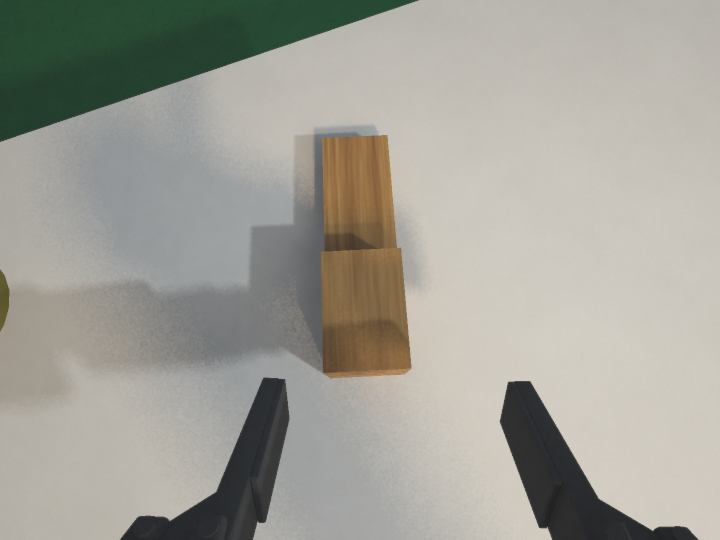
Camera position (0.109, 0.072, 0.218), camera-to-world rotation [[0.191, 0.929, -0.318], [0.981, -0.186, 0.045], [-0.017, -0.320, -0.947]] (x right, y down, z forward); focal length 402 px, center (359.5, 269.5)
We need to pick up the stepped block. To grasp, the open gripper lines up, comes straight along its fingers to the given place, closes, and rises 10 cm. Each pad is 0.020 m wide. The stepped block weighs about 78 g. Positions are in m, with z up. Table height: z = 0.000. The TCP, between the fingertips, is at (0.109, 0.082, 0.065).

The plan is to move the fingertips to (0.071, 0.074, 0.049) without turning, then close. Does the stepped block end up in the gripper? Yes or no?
No

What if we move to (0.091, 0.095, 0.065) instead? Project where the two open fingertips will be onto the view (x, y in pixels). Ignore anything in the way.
(316, 344) and (523, 346)

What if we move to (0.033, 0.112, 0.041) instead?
(337, 225) and (500, 225)
